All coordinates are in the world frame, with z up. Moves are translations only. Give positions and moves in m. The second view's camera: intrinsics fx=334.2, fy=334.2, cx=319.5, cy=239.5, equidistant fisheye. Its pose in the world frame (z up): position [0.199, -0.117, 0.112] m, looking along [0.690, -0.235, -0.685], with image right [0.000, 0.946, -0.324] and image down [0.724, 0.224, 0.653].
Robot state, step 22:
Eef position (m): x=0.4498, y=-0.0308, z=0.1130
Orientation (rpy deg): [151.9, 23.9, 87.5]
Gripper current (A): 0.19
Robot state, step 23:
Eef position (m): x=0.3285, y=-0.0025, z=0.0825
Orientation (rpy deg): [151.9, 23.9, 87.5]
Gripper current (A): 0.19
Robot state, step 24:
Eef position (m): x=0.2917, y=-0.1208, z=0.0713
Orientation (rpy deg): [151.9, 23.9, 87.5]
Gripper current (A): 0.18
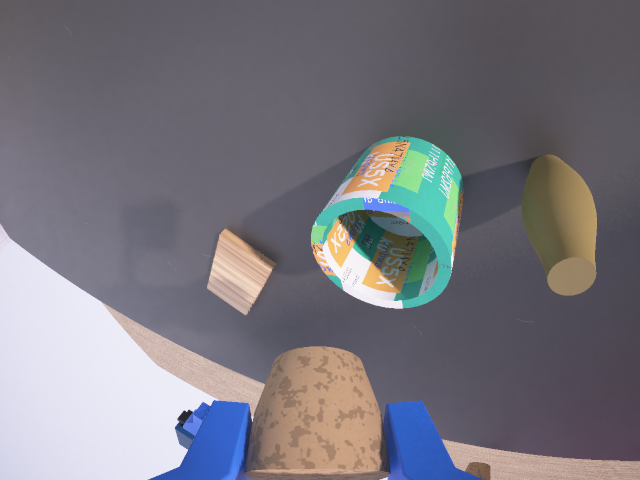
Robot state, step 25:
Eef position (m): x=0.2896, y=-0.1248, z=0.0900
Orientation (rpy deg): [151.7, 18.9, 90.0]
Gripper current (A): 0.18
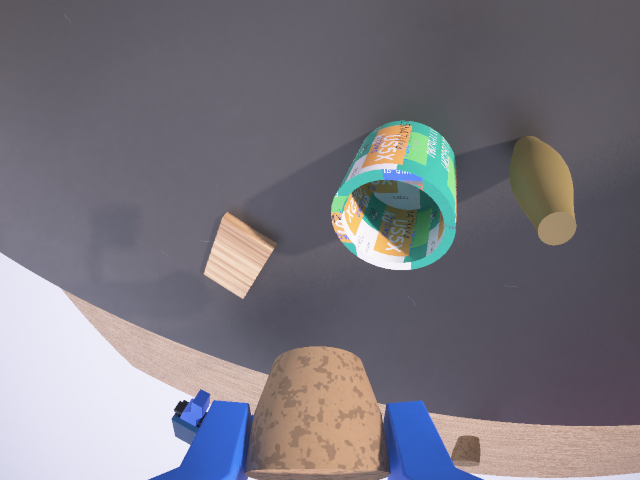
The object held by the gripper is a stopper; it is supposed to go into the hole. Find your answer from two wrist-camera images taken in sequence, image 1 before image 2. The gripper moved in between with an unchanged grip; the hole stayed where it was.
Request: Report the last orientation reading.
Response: [151.7, 18.9, 90.0]
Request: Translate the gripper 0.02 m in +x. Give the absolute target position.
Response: x=0.3096, y=-0.1248, z=0.0900
